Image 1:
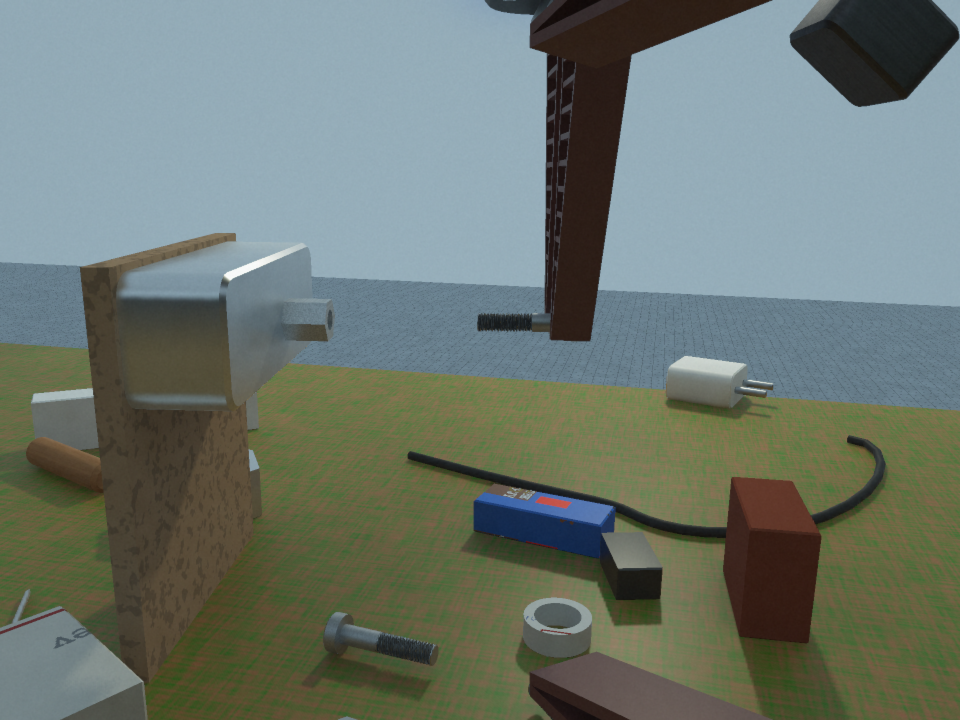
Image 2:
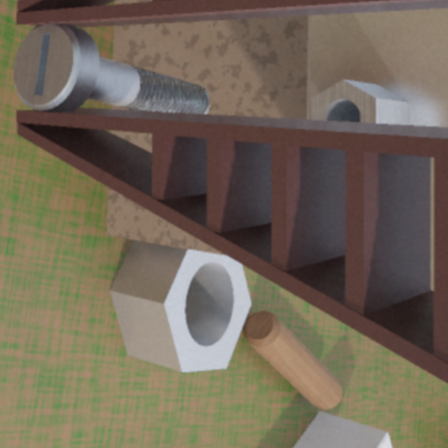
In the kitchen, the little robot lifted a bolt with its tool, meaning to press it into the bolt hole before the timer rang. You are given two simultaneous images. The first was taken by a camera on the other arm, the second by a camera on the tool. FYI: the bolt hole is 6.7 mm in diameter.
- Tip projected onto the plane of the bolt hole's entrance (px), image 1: (330, 319)
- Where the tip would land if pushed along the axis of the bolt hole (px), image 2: (344, 117)

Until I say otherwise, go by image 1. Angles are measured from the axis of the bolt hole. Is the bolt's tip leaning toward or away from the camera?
It's leaning away from the camera.
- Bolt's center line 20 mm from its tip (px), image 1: (542, 322)
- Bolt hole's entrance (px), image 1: (330, 320)

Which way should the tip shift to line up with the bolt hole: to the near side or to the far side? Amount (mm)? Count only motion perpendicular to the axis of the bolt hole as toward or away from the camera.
Near side, 0.1 mm
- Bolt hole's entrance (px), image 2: (342, 116)
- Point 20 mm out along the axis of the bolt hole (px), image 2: (285, 111)
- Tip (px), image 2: (193, 103)
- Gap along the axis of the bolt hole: 46.4 mm
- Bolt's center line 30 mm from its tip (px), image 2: (58, 68)
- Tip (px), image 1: (478, 322)

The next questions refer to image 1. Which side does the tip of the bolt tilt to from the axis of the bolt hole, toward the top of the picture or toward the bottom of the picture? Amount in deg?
Down, 1°

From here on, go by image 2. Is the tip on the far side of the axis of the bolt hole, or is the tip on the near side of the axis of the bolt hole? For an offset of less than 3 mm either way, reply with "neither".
neither
